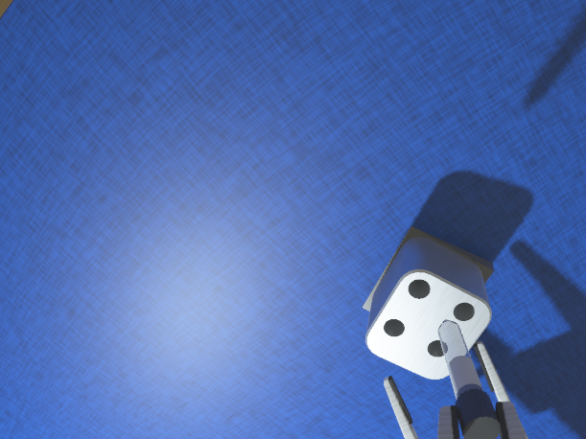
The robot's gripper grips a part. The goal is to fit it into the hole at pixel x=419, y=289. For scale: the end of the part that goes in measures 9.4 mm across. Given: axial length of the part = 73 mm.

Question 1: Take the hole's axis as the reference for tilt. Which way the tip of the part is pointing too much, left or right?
It points too much to the left.

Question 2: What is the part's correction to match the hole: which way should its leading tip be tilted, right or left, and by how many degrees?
Right, 6.0 degrees

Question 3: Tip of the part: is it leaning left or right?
Left.

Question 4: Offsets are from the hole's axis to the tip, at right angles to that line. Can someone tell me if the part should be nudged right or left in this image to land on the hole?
It should be nudged left.

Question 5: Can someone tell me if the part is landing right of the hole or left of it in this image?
It's landing right of it.

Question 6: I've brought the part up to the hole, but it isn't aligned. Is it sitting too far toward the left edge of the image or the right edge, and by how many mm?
The right edge, 11.7 mm

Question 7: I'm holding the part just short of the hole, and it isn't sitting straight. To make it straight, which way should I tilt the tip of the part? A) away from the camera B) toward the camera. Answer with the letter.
B

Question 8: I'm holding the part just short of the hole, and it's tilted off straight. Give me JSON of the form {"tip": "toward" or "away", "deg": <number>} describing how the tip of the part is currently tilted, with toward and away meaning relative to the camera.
{"tip": "away", "deg": 4.0}

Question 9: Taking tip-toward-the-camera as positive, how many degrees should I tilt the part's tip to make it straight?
4.0 degrees

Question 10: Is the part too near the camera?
Yes

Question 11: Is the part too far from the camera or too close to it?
Too close to the camera, by 4.2 mm.
